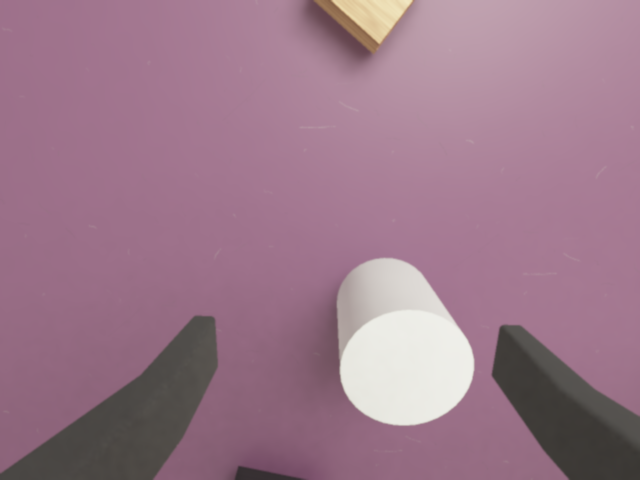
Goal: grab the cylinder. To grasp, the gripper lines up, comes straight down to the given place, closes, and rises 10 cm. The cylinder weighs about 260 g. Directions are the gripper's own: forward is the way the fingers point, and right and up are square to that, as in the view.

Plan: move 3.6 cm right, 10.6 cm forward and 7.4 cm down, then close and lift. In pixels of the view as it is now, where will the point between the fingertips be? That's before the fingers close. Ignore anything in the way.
(396, 359)

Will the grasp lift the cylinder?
Yes
